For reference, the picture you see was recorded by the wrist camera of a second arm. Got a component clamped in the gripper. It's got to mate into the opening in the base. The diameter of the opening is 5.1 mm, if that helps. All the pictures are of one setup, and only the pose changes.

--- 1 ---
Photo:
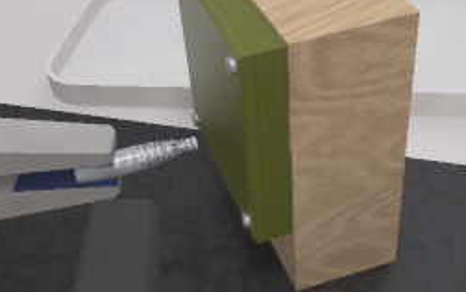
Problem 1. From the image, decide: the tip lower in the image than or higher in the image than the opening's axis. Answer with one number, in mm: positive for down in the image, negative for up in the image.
0
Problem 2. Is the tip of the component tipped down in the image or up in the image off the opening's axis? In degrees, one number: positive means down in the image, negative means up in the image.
0.0
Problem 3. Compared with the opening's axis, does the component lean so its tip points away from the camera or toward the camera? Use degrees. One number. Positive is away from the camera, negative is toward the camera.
0.0
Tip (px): (196, 142)
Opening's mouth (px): (222, 135)
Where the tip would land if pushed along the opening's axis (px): (222, 135)
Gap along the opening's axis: 9 mm

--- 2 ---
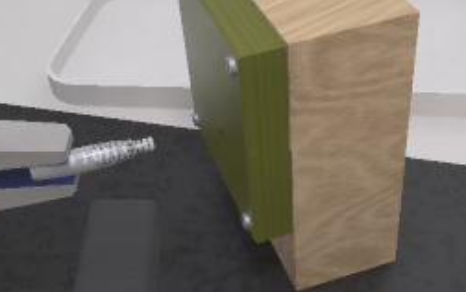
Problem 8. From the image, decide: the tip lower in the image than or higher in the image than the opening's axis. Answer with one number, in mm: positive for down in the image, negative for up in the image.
-3
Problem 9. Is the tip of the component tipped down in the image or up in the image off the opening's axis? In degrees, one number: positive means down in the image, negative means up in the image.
1.4
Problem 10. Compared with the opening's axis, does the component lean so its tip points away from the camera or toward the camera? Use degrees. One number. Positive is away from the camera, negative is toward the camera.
-0.7
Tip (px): (153, 143)
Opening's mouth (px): (222, 135)
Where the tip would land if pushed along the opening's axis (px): (217, 126)
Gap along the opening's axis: 22 mm

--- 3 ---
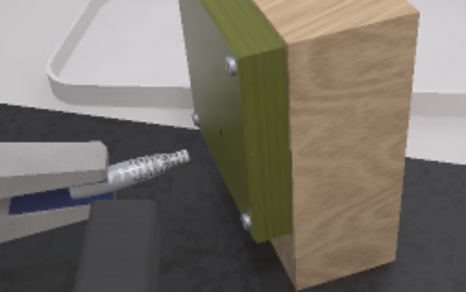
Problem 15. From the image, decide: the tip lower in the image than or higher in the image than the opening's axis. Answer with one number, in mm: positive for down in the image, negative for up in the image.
3
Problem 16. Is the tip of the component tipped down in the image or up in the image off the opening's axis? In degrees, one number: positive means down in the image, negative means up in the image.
-2.0
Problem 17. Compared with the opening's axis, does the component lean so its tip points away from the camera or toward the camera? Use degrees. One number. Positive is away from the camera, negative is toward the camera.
-1.6
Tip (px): (187, 155)
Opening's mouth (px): (222, 135)
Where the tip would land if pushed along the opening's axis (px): (222, 146)
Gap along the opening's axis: 12 mm

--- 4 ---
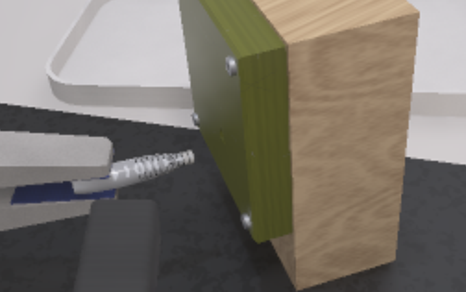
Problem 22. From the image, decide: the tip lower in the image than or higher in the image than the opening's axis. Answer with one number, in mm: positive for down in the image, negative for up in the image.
4
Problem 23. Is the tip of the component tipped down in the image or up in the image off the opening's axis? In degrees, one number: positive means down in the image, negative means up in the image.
1.2
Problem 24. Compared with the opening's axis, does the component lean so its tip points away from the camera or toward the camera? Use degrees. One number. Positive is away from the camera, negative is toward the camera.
3.4
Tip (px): (192, 156)
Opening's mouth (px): (222, 135)
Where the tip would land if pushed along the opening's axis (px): (223, 148)
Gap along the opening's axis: 11 mm

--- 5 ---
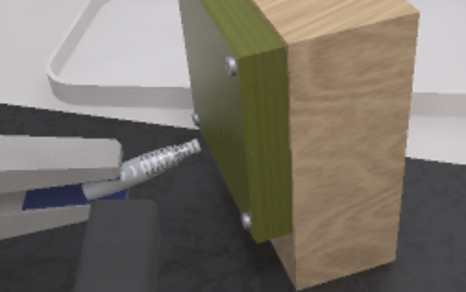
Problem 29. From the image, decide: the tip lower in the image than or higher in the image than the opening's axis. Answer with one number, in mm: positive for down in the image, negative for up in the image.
1
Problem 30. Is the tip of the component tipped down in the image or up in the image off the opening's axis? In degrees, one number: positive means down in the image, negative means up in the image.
-7.9
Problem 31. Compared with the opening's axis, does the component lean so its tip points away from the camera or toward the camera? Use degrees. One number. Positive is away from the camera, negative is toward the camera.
-6.5
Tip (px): (198, 144)
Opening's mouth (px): (222, 135)
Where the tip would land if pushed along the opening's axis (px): (222, 138)
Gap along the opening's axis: 8 mm

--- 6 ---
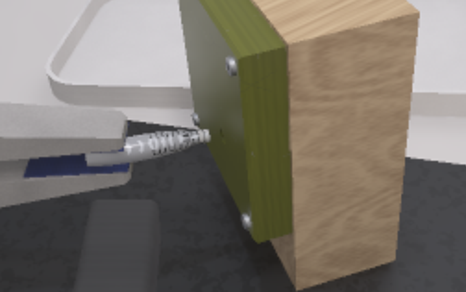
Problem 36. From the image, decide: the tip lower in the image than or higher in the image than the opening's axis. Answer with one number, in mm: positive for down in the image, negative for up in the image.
-1
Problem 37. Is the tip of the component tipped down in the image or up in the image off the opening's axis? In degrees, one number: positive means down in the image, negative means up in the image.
4.2
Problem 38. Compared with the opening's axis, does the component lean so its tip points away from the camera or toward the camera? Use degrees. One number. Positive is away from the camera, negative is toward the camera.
1.3
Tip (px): (208, 135)
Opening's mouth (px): (222, 135)
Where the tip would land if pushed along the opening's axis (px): (221, 131)
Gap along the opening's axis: 5 mm

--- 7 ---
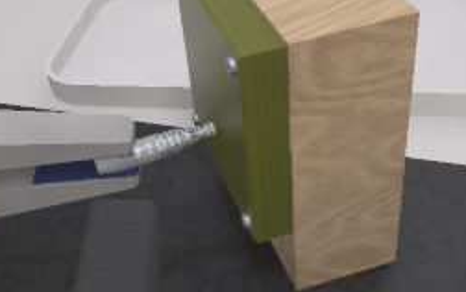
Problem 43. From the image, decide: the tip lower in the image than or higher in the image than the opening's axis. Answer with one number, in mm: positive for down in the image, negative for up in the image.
-3
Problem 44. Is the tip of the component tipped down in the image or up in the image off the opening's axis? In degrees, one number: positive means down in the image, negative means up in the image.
-3.2
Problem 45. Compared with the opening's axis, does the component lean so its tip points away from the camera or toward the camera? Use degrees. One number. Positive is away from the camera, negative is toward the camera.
2.5
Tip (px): (213, 128)
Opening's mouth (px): (222, 135)
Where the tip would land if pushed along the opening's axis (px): (219, 127)
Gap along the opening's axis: 2 mm

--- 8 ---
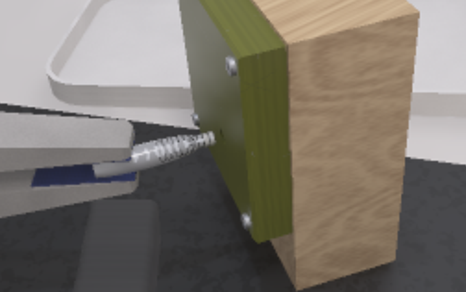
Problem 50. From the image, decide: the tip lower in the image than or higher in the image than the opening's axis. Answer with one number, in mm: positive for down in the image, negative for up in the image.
0
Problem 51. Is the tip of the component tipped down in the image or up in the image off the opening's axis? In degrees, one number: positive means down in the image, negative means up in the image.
-0.1
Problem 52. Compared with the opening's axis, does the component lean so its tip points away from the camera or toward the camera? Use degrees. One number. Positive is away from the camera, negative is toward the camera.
0.0
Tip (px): (213, 137)
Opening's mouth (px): (222, 135)
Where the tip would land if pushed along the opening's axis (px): (222, 135)
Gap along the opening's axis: 3 mm
